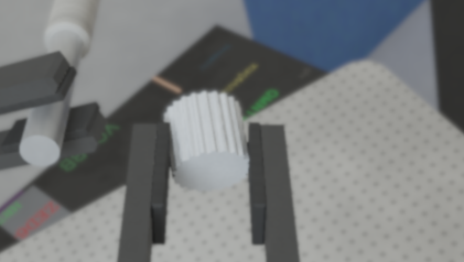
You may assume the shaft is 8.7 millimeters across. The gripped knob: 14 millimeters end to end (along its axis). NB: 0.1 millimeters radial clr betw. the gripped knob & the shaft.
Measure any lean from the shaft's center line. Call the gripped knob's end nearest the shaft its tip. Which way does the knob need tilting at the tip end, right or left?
Right
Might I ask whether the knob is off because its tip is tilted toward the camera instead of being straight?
Yes
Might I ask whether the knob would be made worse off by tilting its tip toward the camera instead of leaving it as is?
Yes
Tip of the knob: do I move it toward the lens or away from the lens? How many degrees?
Away from the lens, 18.1°
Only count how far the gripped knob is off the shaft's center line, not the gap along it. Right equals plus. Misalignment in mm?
32.7 mm
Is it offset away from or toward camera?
Toward
